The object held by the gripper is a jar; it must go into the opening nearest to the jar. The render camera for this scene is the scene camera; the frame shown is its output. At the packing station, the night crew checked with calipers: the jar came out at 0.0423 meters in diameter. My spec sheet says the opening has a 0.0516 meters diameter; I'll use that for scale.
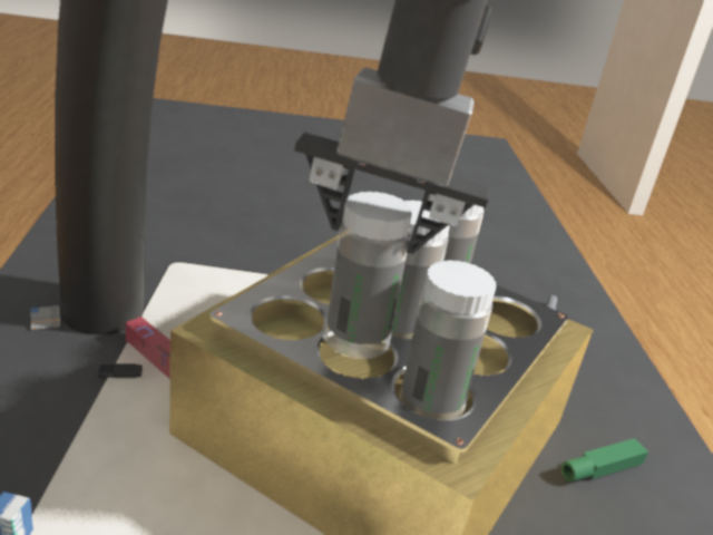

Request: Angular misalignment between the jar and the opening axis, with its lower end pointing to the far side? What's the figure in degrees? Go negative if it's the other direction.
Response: 0
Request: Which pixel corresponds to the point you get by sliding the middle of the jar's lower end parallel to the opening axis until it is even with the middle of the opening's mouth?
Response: (353, 358)
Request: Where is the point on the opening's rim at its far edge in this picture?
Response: (361, 330)
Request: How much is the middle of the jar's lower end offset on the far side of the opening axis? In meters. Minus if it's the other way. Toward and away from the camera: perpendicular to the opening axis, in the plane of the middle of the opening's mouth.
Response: -0.008
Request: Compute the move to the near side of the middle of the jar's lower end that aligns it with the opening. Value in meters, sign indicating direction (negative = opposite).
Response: -0.008
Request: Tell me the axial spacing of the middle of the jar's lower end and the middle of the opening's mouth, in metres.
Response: 0.014 m
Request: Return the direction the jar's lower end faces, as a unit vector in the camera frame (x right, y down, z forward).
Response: [-0.13, 0.86, 0.49]
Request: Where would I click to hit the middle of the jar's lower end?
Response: (356, 341)
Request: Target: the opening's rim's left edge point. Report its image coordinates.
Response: (320, 345)
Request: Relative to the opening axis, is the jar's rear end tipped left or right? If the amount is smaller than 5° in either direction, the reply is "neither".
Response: neither
